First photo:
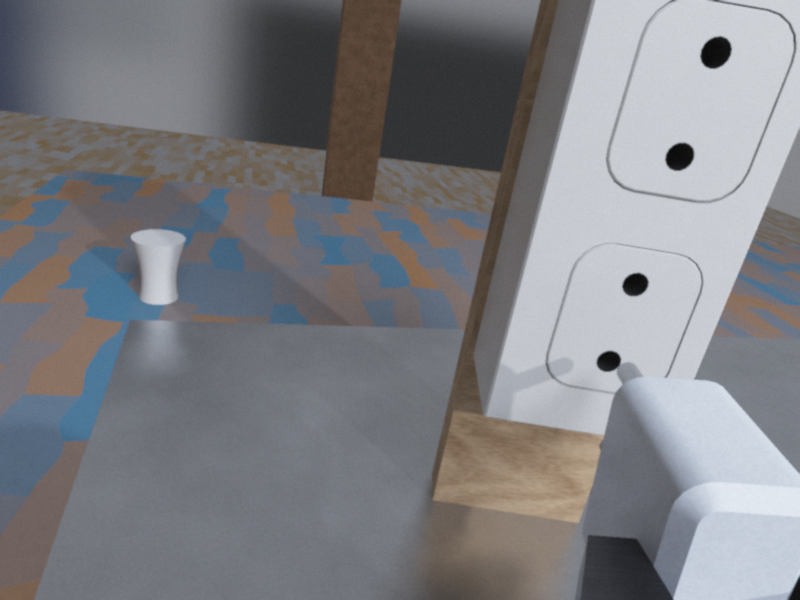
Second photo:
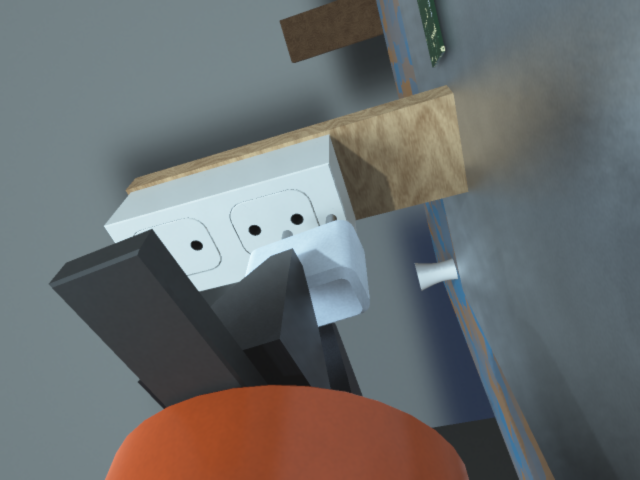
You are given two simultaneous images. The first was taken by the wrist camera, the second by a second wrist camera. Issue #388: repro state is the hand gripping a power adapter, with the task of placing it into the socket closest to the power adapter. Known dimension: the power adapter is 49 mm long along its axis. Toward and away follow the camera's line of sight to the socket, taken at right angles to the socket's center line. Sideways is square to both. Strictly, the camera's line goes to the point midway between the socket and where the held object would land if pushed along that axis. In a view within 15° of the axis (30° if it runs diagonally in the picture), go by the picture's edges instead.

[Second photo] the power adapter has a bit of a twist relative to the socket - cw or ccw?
ccw
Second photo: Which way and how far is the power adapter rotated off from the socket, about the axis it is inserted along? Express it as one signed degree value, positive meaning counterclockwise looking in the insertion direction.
+6.0°
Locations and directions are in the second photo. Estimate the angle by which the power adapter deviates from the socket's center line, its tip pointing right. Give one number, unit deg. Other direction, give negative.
0.0
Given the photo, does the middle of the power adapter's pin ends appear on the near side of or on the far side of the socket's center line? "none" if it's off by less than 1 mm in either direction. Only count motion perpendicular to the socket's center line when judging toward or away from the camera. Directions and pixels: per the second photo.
Near side
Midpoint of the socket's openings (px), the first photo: (621, 324)
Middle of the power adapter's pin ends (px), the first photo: (617, 408)
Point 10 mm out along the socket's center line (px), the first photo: (636, 345)
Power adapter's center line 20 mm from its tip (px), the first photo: (649, 469)
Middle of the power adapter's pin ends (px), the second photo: (309, 226)
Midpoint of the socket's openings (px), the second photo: (275, 224)
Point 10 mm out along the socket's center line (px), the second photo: (273, 237)
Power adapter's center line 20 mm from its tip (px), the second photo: (307, 255)
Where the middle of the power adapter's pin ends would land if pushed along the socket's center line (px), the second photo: (310, 213)
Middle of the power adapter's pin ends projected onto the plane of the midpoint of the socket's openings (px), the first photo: (604, 384)
